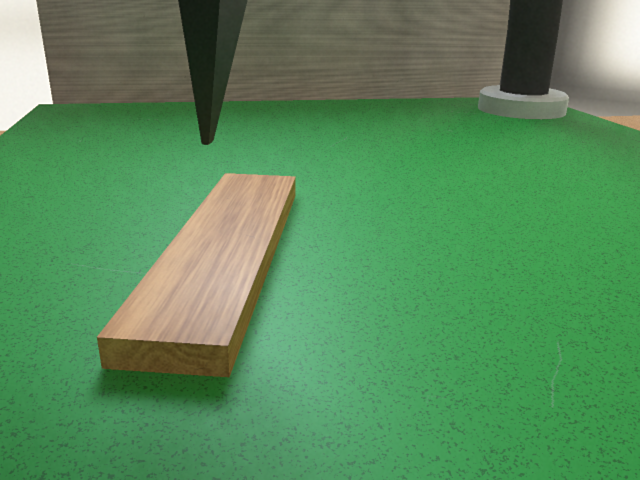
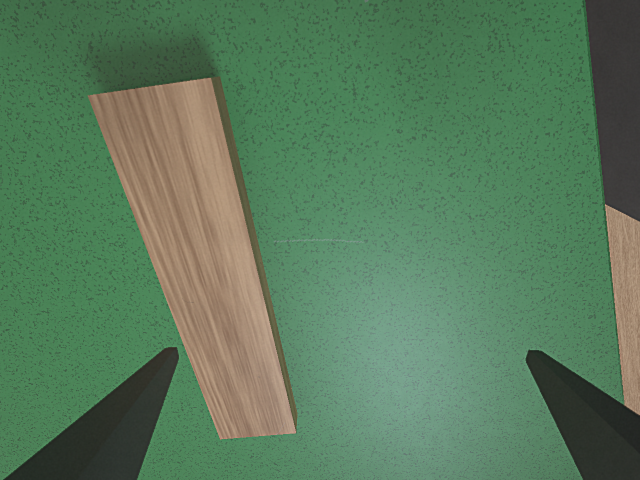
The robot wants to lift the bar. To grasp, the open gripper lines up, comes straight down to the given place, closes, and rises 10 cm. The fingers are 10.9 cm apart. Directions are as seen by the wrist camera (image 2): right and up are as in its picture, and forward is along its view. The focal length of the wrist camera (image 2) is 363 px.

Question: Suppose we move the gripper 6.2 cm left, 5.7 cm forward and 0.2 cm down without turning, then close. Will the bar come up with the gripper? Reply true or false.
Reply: true

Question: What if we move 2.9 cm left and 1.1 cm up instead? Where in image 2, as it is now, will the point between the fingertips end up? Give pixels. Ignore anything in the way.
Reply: (258, 318)

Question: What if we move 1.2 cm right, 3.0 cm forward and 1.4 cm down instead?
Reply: (376, 365)

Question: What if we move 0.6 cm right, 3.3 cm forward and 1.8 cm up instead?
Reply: (360, 282)

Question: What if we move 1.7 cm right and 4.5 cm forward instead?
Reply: (382, 321)
